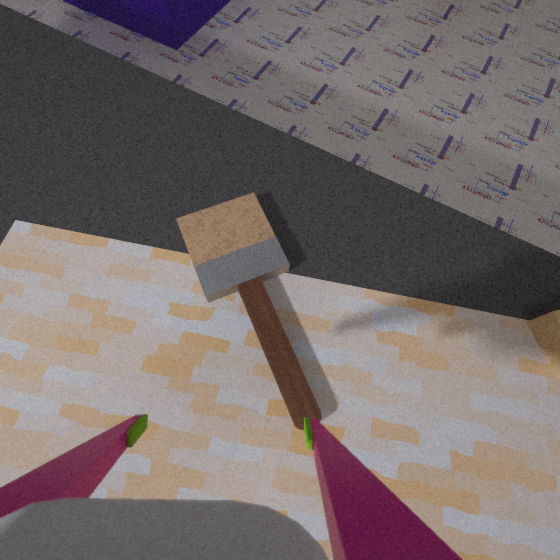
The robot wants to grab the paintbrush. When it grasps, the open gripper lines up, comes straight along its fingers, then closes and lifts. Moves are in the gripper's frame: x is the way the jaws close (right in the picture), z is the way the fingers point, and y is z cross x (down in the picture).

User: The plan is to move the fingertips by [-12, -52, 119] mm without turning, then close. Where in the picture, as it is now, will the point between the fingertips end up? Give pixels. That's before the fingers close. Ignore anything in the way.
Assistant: [233, 280]

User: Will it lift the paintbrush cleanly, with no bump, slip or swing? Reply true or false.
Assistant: true
